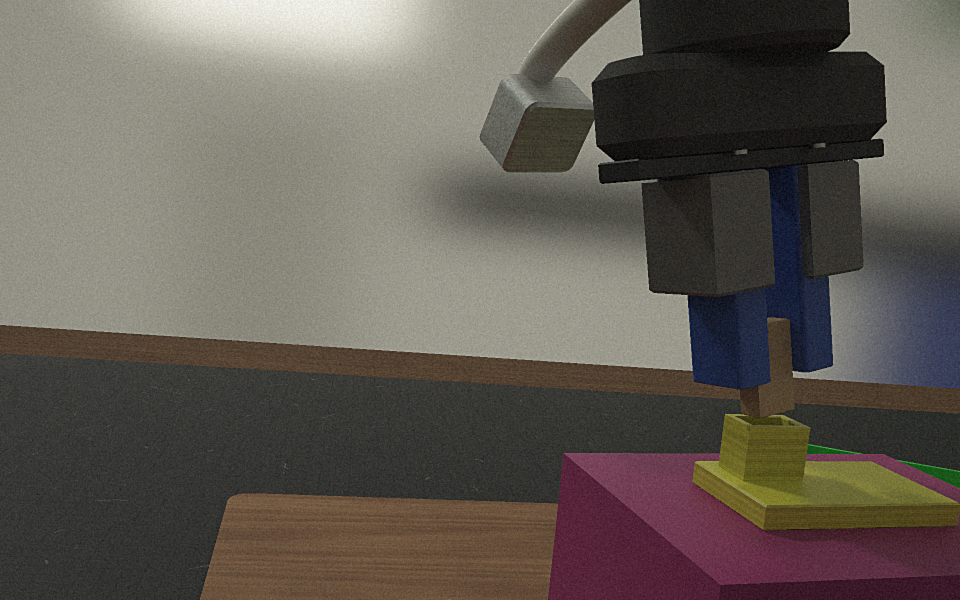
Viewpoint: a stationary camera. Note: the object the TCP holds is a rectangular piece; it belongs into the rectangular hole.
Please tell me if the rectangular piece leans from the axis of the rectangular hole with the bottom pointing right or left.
Right
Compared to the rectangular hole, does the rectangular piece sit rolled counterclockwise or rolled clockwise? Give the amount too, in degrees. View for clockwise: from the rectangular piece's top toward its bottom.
Counterclockwise, 12 degrees
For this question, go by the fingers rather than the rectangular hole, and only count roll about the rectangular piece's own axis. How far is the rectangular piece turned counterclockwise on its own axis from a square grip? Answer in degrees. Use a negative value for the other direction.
-3
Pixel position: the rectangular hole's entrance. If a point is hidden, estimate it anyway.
(767, 420)
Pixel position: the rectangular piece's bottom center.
(768, 412)
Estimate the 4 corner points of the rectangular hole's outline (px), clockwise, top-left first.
(736, 416), (780, 416), (798, 425), (752, 424)
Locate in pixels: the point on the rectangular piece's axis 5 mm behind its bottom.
(767, 396)
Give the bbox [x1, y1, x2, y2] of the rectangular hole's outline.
[736, 416, 798, 425]
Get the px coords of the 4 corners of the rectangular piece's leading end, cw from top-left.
(741, 414), (775, 405), (794, 409), (760, 418)
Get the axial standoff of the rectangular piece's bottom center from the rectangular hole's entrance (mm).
2.8 mm
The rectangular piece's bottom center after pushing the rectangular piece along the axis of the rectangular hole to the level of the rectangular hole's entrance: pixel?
(766, 420)
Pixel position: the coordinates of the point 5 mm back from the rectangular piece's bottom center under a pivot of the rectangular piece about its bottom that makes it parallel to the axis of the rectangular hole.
(770, 396)
